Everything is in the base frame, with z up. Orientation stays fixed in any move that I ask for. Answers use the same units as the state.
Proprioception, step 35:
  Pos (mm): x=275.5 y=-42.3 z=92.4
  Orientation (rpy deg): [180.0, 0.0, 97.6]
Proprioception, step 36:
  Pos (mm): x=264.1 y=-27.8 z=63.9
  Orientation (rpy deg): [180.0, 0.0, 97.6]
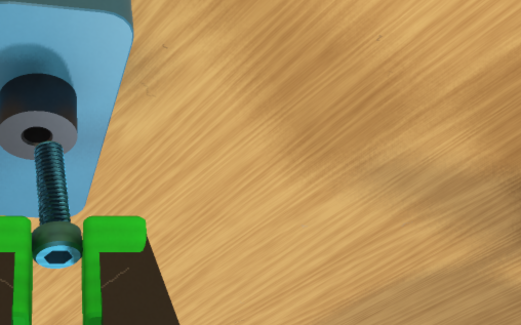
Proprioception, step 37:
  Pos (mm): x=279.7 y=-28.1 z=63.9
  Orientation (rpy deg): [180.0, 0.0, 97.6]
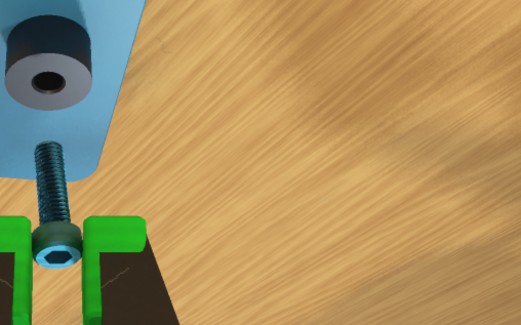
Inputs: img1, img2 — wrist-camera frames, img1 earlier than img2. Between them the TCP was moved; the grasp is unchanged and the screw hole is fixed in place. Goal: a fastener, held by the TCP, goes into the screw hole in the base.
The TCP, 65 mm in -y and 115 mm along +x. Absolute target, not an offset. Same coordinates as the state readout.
x=394.7 y=-93.1 z=63.9
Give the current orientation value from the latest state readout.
[180.0, 0.0, 97.6]
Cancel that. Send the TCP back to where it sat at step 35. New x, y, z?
x=275.5 y=-42.3 z=92.4
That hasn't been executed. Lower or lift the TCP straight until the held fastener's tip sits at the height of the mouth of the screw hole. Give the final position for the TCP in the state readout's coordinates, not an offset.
x=279.7 y=-28.1 z=50.9
